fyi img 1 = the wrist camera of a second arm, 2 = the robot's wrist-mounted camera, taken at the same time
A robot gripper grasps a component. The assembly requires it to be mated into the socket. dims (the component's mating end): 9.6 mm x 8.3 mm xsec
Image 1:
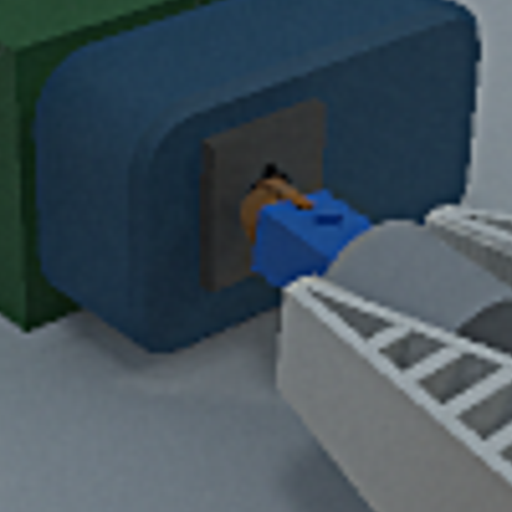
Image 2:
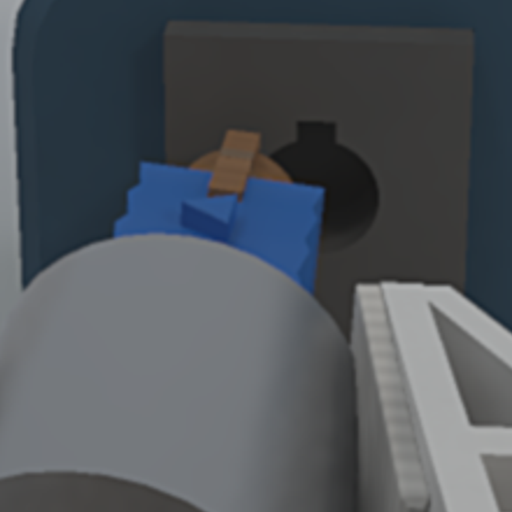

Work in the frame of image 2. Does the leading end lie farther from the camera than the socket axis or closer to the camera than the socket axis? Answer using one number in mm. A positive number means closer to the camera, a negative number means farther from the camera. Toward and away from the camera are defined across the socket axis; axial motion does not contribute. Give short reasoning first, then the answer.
Image 2: leading end at [242, 190], socket at [315, 197]
Image 1: leading end at [258, 207], socket at [268, 199]
Let g be the gap along the axis, d the offset away from image 2's camera, and s the offset to the right in image 2
s ≈ -5.1 mm
In image 2 it looks 0.1 mm out along the axis: 0.44 g + 0.9 d + 0.04 s = 0.1
In image 1 it looks -0.7 mm out along the axis: 0.77 g + 0.34 d + 0.54 s = -0.7
Solving: g = 3.2 mm, d = -1.2 mm
=> 1.2

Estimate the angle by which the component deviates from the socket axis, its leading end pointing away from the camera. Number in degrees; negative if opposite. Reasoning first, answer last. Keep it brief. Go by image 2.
Leading end at [242, 190]
30 mm back along its center line: [161, 448]
If it were straight, that would be at [196, 432]
The difference has a component of 22.9 px farther from the camera
At about 15.76 px/mm, that's 22.9 / 15.76 = 1.5 mm
Its tail end leans asin(1.5 / 30) = 3° that way, so its leading end points closer to the camera
=> -3

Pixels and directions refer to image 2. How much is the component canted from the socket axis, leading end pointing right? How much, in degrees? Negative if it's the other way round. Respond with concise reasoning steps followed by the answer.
Leading end at [242, 190]
30 mm back along its center line: [161, 448]
If it were straight, that would be at [196, 432]
The difference has a component of 32.6 px left
At about 18.4 px/mm, that's 32.6 / 18.4 = 1.8 mm
Its tail end leans asin(1.8 / 30) = 3° that way, so its leading end points right
=> 3

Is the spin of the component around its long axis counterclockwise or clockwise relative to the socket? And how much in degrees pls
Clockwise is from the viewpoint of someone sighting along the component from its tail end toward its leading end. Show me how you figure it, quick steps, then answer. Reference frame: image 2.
Across its leading end, its midline runs from [197, 183] to [287, 196]
Matched to the socket, that would run from [197, 187] to [287, 193]
So it's rolled about 5° clockwise
=> clockwise, 5°

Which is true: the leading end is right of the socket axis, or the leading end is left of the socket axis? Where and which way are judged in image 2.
left

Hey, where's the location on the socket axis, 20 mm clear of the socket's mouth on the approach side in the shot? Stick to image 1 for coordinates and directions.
[365, 255]

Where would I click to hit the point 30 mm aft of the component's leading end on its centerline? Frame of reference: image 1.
[397, 308]

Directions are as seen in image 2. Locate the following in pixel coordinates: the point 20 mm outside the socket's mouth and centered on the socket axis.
[299, 342]

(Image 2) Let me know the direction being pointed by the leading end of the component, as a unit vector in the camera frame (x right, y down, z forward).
[0.19, -0.36, 0.91]

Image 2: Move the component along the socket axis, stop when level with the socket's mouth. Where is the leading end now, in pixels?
[246, 170]

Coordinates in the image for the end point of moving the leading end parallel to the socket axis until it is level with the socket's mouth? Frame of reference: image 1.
[243, 198]

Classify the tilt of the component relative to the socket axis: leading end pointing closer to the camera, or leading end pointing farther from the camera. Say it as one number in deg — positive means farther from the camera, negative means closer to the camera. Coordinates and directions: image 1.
1

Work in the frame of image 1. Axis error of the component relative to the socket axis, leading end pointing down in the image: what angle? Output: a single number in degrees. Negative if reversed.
-4

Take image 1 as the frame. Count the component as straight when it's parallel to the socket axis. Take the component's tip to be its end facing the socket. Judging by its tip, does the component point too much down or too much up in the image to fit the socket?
up
